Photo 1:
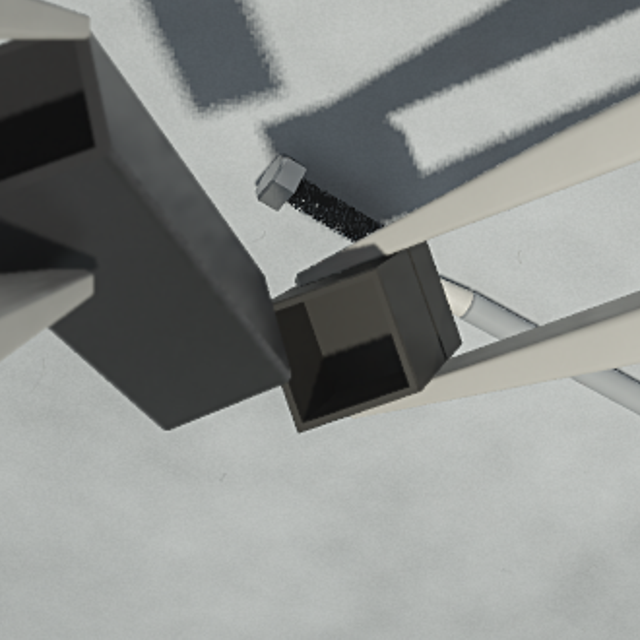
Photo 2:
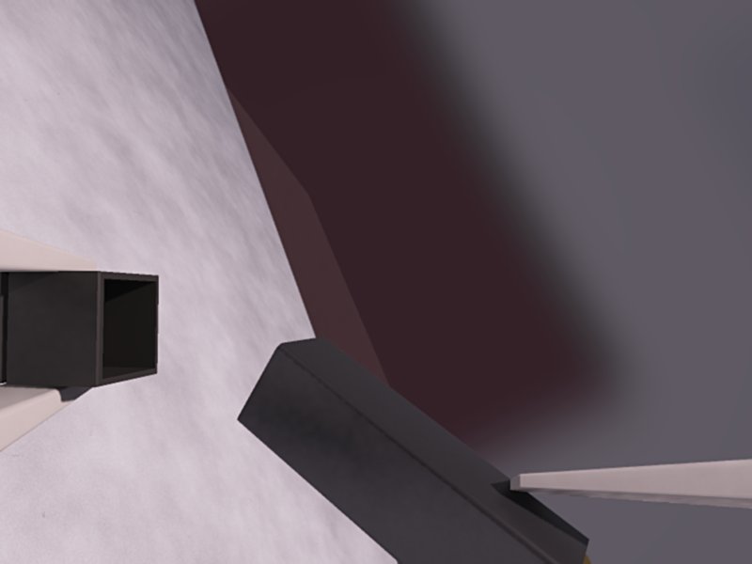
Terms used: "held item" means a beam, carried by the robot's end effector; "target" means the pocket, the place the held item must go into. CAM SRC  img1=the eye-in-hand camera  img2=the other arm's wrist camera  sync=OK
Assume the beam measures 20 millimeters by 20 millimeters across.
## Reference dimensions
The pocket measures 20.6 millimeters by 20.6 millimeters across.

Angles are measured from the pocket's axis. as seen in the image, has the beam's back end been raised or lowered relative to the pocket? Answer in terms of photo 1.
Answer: it's been raised.

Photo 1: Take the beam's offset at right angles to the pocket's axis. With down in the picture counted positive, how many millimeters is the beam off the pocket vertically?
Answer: -8.3 mm

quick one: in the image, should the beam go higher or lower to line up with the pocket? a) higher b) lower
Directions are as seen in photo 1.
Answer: b

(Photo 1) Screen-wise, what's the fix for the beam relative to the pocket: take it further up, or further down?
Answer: Take it further down on the screen.

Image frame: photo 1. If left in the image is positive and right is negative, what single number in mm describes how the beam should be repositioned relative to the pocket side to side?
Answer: -9.0 mm

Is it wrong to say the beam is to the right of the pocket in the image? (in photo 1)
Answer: Yes

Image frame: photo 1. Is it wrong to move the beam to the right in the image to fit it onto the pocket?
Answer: No

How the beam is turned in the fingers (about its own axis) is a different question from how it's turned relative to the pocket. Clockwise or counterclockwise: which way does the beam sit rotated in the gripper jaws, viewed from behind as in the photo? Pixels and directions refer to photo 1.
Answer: Counterclockwise

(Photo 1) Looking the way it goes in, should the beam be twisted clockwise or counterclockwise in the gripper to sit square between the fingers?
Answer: It should be twisted clockwise in the gripper.

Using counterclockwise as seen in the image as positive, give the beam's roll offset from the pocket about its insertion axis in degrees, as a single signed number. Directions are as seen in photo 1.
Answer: 5
